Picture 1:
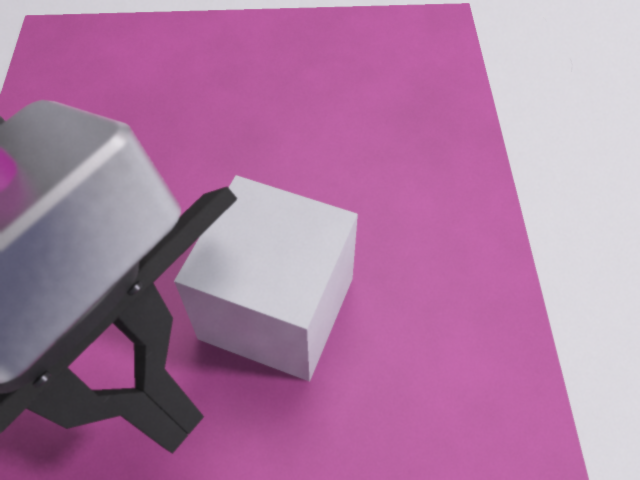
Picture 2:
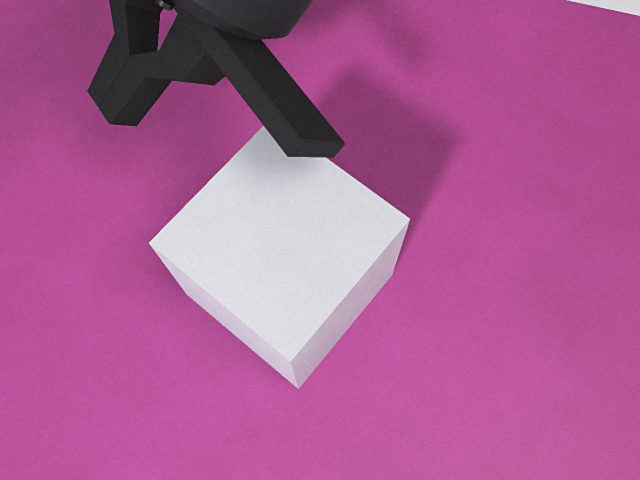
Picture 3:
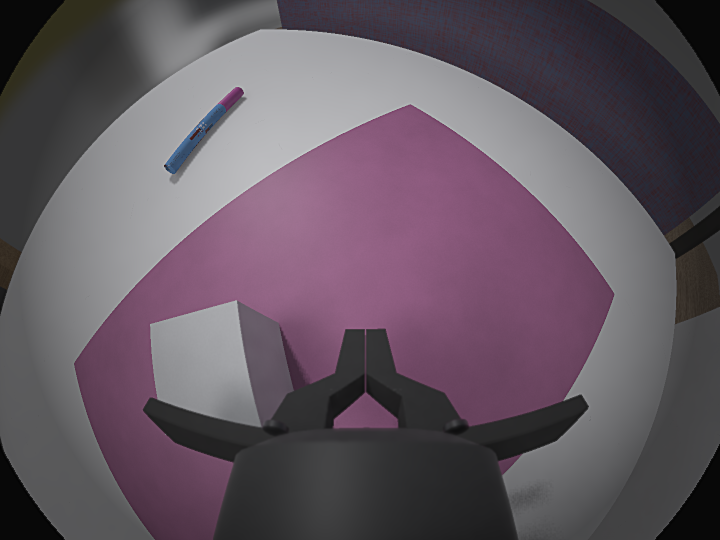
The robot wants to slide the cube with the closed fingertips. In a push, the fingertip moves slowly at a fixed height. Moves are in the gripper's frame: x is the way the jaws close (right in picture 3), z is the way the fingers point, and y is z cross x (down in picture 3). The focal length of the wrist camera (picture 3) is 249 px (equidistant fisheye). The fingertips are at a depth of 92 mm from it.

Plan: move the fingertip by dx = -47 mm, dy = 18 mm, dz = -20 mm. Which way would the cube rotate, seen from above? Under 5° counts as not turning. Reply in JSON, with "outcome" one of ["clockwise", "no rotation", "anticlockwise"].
{"outcome": "clockwise"}

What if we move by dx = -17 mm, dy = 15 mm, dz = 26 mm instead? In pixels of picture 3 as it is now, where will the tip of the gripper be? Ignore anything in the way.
(331, 327)

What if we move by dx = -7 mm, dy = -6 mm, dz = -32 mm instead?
(341, 401)

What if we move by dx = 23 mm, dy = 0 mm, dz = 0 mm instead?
(423, 337)

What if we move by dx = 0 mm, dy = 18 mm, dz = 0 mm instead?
(365, 369)

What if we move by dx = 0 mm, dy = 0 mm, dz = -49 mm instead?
(365, 463)

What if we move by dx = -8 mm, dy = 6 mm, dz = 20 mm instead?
(348, 320)
